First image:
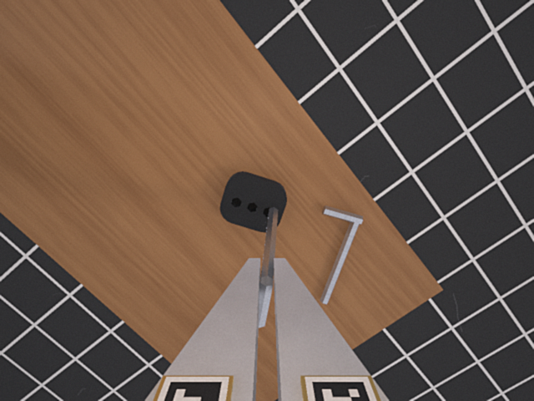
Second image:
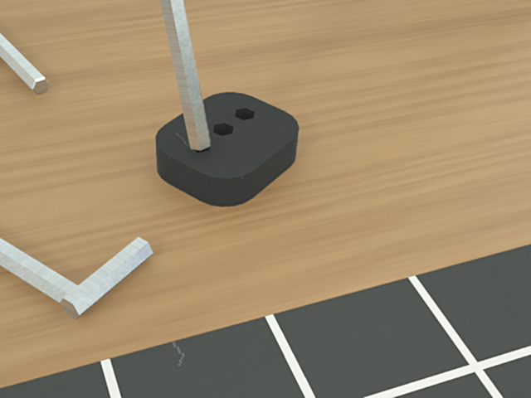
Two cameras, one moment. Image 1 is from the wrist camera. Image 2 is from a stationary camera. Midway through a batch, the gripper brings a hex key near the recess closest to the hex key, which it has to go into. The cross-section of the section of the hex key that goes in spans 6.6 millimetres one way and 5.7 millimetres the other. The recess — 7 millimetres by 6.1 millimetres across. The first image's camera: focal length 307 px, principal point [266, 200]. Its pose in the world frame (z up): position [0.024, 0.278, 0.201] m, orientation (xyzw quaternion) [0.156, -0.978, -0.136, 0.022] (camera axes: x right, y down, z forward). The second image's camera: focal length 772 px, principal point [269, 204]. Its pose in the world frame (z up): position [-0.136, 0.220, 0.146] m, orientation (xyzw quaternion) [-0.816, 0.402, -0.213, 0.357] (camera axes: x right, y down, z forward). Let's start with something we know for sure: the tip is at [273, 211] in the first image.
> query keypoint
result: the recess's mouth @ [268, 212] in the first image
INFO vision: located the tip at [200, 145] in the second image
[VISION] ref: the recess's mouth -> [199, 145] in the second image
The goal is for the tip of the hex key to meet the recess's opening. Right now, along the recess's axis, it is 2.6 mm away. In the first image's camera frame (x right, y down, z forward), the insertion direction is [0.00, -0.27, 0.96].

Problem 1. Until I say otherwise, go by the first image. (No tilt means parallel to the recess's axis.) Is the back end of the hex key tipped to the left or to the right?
left

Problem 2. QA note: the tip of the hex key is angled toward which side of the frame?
Right

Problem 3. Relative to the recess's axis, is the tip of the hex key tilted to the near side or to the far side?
Near side

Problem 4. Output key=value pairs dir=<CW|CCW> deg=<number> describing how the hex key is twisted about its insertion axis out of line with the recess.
dir=CCW deg=10

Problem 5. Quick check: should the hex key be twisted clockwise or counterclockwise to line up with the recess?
clockwise

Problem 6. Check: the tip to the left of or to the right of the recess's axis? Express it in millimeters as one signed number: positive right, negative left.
+3

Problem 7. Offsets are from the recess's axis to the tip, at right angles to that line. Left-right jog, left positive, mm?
3 mm

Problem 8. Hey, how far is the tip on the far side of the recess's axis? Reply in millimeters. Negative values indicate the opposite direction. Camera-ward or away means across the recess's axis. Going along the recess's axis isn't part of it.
-1
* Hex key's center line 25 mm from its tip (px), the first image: [271, 233]
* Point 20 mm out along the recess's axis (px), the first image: [268, 222]
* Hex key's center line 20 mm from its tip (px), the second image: [188, 82]
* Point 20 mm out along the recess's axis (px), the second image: [200, 87]
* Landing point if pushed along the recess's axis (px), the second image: [200, 153]
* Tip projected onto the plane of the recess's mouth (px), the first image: [273, 209]

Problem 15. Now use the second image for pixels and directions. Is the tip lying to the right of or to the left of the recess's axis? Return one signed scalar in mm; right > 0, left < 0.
0
